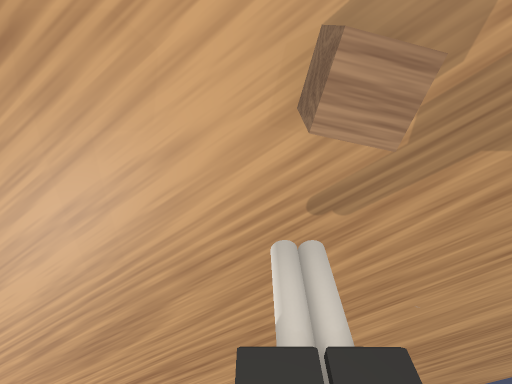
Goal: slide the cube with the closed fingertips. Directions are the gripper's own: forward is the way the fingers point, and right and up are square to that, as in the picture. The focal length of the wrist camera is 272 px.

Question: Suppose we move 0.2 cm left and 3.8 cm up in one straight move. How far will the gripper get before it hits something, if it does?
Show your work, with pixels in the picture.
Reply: Path of the gripper's tip: (297, 248) to (301, 166)
Height above the table: 1.5 cm to 1.5 cm
Nothing is in the way.
Answer: All the way

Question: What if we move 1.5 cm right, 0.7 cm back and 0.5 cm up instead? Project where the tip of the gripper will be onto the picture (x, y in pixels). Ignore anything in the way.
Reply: (341, 253)
